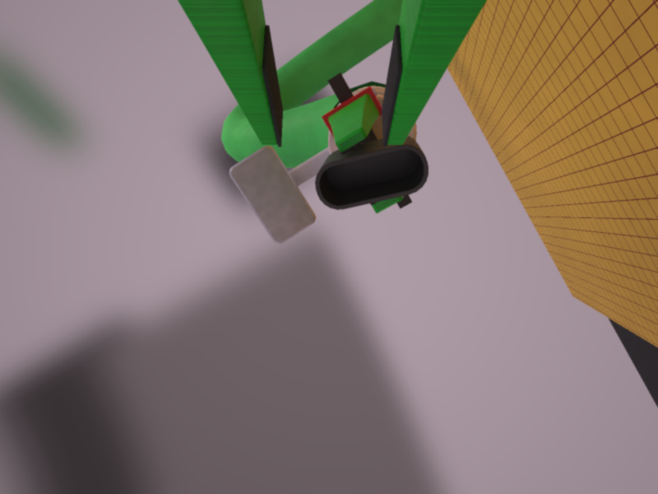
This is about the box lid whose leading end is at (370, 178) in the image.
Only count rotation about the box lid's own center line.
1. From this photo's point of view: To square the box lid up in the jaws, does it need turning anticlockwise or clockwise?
Anticlockwise
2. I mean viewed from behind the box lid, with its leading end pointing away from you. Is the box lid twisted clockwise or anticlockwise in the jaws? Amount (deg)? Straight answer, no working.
Anticlockwise, 17°
